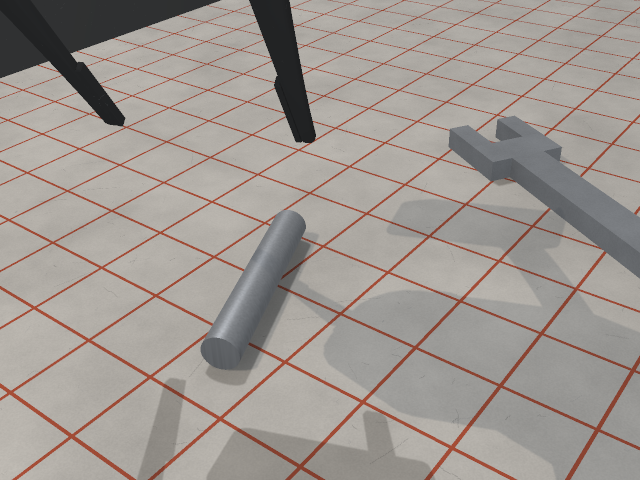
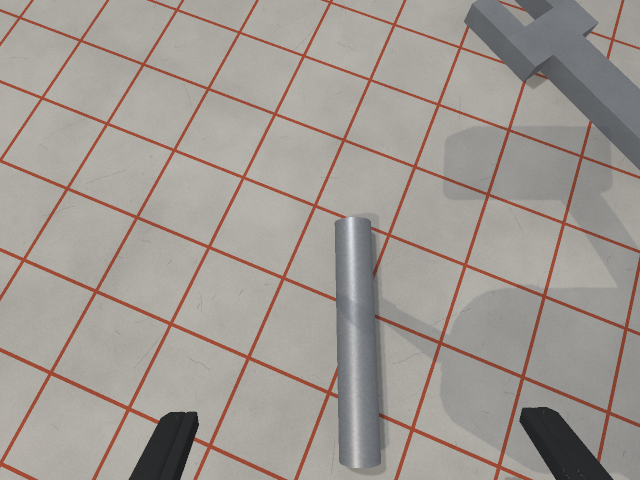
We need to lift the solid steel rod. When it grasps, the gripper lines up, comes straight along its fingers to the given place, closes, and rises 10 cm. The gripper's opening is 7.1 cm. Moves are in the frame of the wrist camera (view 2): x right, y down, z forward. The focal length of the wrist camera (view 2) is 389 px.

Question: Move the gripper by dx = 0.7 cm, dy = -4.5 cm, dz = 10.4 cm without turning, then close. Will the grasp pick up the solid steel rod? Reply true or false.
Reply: true

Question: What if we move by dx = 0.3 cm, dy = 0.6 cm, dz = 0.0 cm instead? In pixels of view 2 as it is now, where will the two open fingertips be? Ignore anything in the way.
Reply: [213, 442] and [533, 438]

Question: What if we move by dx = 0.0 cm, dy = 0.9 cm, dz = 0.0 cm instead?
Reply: [199, 458] and [520, 453]

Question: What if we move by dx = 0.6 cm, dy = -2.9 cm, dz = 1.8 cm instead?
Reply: [243, 275] and [508, 273]

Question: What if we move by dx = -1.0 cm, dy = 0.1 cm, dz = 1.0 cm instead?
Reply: [172, 401] and [459, 397]

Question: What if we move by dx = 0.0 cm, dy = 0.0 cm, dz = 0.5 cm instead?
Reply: [204, 407] and [507, 403]

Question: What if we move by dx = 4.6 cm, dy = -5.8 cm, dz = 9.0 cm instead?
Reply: [362, 197] and [518, 196]
